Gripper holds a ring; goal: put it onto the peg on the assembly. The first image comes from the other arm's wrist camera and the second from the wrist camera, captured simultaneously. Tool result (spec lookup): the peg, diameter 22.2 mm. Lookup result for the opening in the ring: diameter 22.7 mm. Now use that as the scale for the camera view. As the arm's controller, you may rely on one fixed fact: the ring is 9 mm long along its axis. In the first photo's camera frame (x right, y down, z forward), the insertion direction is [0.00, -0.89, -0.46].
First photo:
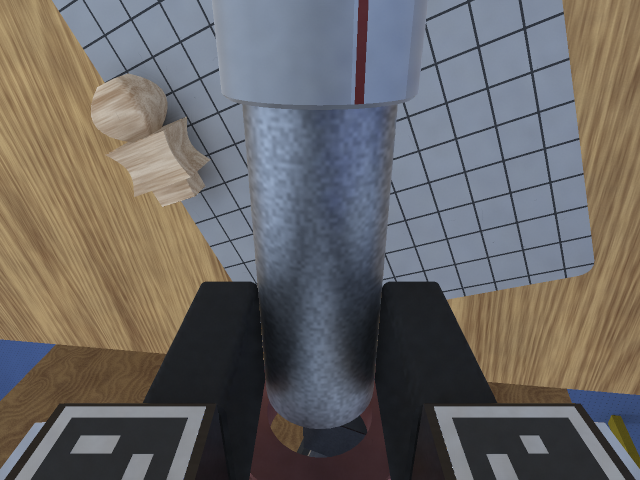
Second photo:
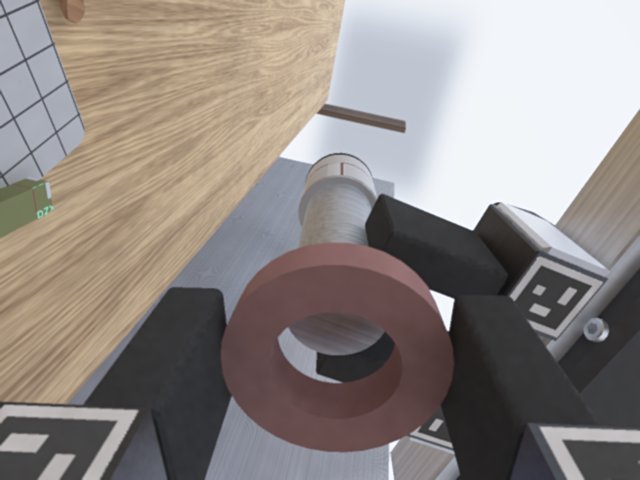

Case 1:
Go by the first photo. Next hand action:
It's lined up and straight, so guide it straight on.
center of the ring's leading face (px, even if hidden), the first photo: (319, 407)
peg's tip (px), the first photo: (319, 382)
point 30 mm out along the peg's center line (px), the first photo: (320, 472)
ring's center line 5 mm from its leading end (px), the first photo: (319, 423)
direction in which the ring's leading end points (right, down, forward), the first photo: [0.03, -0.88, -0.48]
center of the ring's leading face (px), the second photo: (336, 336)
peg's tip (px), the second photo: (336, 313)
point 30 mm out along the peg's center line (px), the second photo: (334, 438)
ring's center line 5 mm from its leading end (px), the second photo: (335, 353)
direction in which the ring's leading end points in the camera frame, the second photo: [0.06, -0.38, 0.92]
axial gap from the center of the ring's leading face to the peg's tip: 7.6 mm
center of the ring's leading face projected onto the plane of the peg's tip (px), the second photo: (336, 313)
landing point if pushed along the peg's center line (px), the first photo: (319, 382)
